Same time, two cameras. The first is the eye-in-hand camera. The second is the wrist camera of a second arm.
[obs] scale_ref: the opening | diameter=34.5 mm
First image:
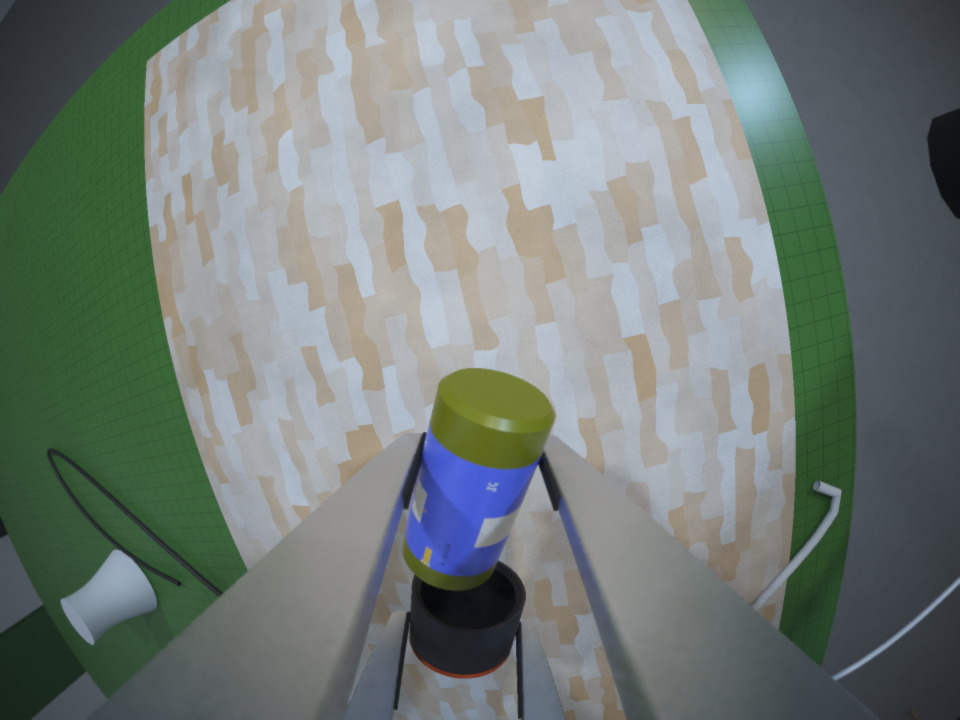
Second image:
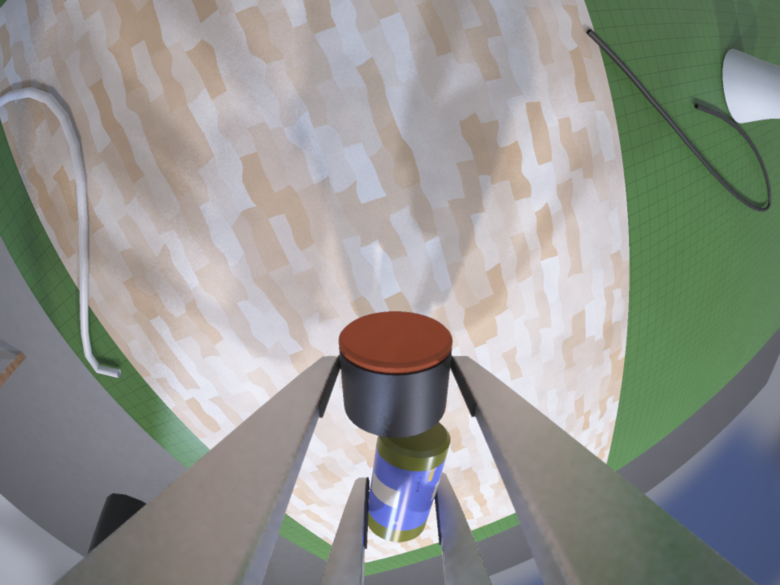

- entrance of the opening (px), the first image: [469, 588]
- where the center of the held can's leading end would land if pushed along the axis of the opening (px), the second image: [417, 403]
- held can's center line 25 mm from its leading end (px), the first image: [464, 504]
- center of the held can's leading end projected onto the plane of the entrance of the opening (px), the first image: [444, 587]
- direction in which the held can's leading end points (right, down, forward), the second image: [0.12, -0.96, -0.26]
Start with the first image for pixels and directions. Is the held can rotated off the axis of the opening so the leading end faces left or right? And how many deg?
7° left
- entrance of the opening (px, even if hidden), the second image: [395, 402]
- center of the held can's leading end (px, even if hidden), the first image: [448, 557]
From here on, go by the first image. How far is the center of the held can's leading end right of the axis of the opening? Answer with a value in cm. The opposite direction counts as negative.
-0.87
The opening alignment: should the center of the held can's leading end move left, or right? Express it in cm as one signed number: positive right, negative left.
0.87
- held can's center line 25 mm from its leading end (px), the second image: [406, 471]
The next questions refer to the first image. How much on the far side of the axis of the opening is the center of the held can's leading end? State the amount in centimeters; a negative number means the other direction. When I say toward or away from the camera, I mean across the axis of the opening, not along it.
-0.14
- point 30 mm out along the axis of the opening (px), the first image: [479, 524]
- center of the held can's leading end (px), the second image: [415, 430]
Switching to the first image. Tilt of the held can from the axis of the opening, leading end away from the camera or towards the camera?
away
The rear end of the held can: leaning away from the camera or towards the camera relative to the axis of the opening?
towards
